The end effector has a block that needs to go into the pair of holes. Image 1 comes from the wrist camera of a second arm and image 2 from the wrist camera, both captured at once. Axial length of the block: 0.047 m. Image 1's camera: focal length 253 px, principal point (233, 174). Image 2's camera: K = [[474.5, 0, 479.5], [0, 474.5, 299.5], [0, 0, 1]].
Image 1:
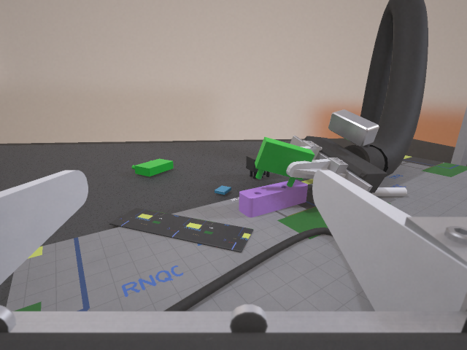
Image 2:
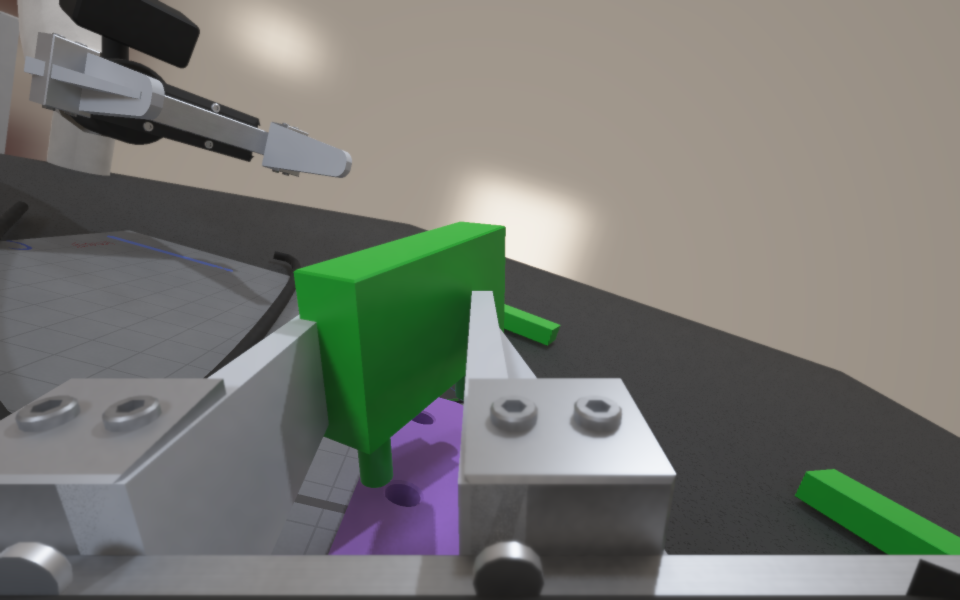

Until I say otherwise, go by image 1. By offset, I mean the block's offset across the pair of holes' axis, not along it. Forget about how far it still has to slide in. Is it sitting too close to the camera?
No
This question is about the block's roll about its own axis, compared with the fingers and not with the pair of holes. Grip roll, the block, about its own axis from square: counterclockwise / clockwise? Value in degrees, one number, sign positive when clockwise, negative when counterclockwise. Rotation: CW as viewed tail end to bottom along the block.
+28.3
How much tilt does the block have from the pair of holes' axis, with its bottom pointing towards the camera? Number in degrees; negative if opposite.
-7.7
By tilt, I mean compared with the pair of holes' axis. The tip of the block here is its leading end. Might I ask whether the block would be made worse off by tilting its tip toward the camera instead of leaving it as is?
No
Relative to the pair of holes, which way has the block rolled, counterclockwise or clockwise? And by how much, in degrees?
clockwise, 28.3°
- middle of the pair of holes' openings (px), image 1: (271, 189)
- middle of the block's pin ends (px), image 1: (273, 182)
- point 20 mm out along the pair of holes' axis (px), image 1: (272, 173)
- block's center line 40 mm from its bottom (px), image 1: (287, 151)
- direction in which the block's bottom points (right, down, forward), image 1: [-0.29, 0.84, 0.45]
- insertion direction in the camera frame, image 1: [-0.01, 0.95, 0.30]
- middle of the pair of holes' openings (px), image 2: (413, 448)
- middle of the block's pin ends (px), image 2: (428, 431)
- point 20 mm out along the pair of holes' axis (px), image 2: (435, 378)
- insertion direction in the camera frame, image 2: [-0.30, 0.94, 0.17]
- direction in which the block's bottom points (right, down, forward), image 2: [0.00, 0.95, 0.33]
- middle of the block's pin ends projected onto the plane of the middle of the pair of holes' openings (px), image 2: (419, 460)
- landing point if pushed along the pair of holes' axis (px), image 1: (273, 188)
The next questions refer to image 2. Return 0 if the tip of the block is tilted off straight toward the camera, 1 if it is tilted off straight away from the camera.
1
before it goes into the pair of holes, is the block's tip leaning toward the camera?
no
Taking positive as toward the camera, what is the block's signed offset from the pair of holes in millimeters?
+4.7 mm
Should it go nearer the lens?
No
